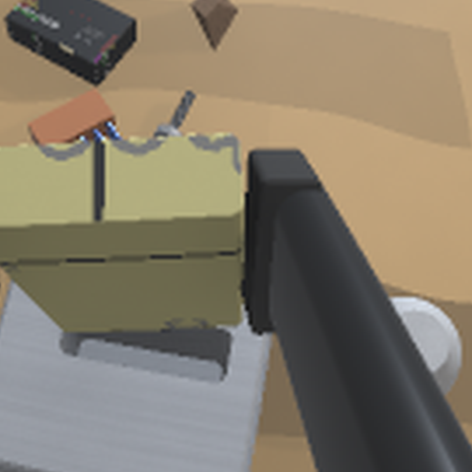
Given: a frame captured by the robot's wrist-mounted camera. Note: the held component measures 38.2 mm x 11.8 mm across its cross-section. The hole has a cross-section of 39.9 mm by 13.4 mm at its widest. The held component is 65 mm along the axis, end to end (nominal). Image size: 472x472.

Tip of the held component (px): [149, 302]
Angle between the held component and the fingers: 45°
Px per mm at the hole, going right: 4.3
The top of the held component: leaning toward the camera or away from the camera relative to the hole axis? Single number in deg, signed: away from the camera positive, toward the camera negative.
-4
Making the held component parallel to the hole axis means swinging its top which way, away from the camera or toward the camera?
Away
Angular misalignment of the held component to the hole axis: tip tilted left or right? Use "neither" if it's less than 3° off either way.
Right
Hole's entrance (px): [145, 342]
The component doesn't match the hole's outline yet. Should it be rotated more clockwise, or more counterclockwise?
It should be rotated more clockwise.
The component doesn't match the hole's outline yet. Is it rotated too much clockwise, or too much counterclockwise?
It's rotated too much counterclockwise.
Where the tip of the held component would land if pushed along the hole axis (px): [150, 335]
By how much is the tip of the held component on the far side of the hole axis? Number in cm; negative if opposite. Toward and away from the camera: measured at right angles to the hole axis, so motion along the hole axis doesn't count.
0.17
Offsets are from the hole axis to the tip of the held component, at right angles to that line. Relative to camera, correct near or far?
Near
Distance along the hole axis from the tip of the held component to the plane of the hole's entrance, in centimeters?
Hard to tell at this size: probably 1.10 to 3.10 cm. A closer look would help.
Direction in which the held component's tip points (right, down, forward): [0.13, 0.42, 0.90]
